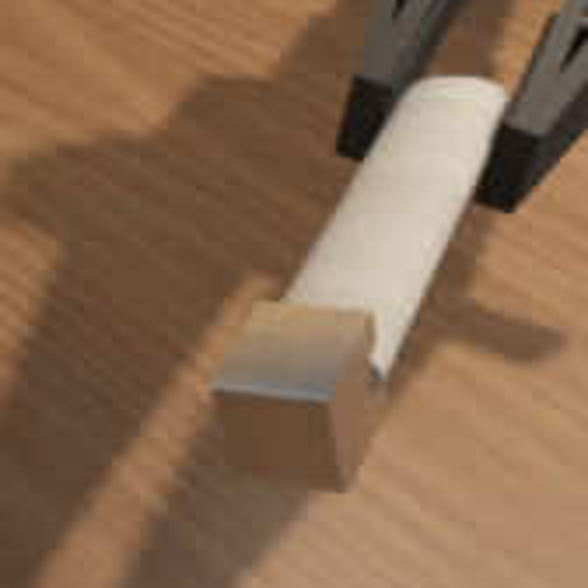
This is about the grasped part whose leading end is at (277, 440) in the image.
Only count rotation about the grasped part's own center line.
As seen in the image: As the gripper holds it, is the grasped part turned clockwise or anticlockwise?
anticlockwise

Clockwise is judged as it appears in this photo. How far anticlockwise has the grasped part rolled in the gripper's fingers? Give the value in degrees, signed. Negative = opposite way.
21

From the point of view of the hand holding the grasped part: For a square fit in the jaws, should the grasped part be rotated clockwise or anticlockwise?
anticlockwise
